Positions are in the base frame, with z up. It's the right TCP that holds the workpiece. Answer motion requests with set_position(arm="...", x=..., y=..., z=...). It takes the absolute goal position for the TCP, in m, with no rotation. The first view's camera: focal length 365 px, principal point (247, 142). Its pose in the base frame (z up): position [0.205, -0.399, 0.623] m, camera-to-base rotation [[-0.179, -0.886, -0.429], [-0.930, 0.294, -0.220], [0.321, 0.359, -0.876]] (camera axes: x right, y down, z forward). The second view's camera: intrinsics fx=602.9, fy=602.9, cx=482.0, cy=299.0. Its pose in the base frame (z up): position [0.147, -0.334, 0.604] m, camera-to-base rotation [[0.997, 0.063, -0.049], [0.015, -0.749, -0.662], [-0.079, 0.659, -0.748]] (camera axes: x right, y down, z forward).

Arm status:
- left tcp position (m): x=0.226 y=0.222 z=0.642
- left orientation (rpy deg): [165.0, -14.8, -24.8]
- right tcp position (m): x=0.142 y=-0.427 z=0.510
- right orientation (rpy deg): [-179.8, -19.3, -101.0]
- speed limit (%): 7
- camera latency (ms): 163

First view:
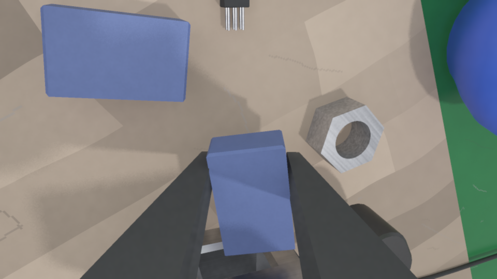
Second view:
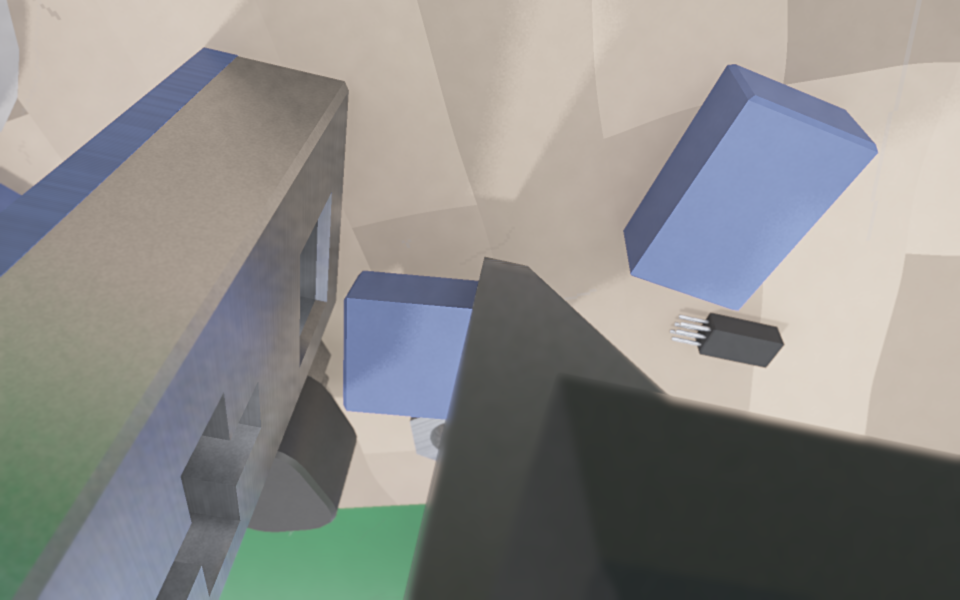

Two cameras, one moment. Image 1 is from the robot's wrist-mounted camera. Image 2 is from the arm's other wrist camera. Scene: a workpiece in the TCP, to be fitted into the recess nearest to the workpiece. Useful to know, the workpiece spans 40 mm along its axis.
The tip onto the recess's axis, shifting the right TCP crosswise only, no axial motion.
set_position(arm="right", x=0.144, y=-0.418, z=0.505)
